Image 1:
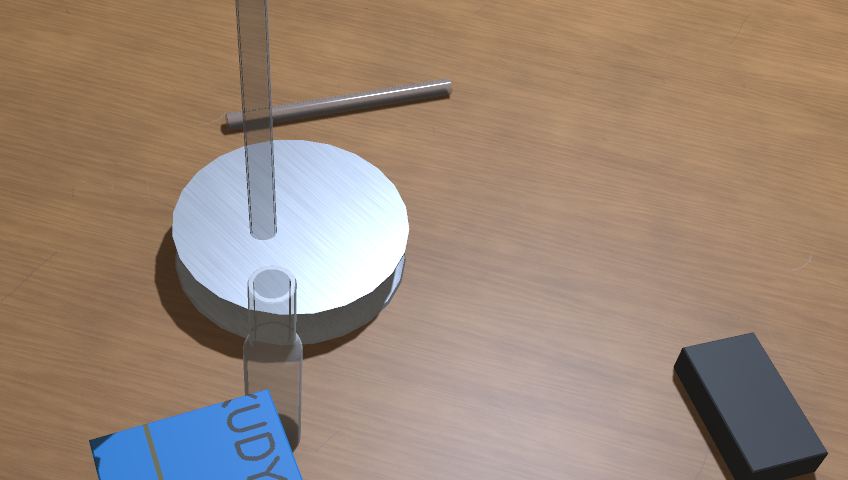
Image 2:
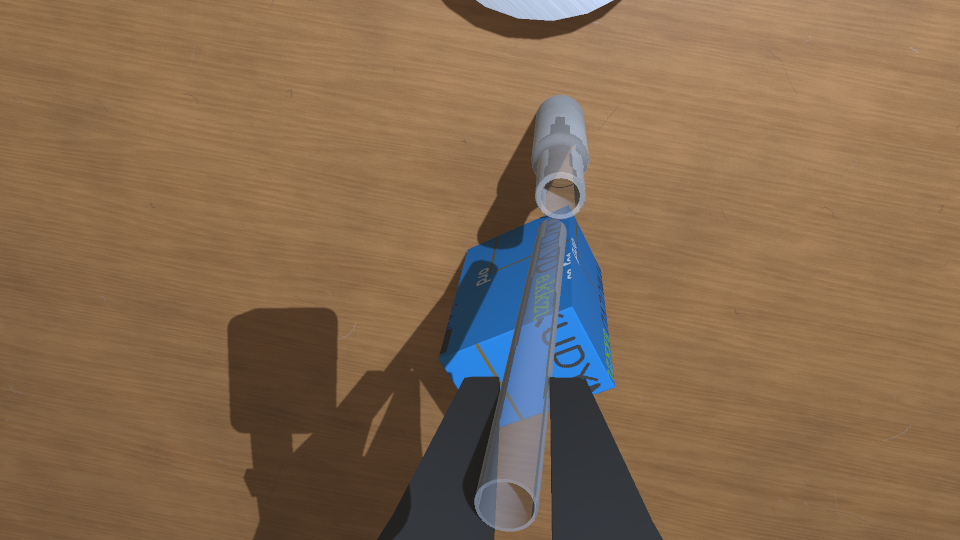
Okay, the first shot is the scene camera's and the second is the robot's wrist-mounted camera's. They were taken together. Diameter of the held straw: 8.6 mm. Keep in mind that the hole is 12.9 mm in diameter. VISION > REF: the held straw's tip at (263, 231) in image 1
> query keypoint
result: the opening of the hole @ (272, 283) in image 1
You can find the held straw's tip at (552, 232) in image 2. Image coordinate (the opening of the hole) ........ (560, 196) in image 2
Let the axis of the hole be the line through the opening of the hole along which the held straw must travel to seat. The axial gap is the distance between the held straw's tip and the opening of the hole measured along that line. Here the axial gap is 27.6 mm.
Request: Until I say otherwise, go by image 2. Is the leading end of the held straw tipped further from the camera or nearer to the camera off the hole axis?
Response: Further
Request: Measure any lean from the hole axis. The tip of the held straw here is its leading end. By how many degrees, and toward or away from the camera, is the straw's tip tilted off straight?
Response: 7 degrees, away from the camera.
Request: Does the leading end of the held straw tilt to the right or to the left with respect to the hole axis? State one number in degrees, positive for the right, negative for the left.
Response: 2
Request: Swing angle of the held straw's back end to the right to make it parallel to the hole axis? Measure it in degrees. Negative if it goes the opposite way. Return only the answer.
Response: 2
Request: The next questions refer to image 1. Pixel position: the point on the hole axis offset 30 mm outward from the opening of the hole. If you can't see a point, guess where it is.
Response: (271, 225)
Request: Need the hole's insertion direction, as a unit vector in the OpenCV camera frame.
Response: [-0.09, 0.66, 0.75]
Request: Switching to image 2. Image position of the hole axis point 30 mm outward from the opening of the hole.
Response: (560, 233)
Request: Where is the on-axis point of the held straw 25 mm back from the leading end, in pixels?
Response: (547, 260)
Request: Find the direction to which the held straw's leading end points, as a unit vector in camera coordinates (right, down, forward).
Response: [0.15, -0.35, 0.93]
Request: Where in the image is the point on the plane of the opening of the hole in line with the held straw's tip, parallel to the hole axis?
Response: (552, 198)
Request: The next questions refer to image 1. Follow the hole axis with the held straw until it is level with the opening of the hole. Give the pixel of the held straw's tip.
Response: (264, 284)
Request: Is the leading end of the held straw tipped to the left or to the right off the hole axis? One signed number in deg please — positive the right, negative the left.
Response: 1
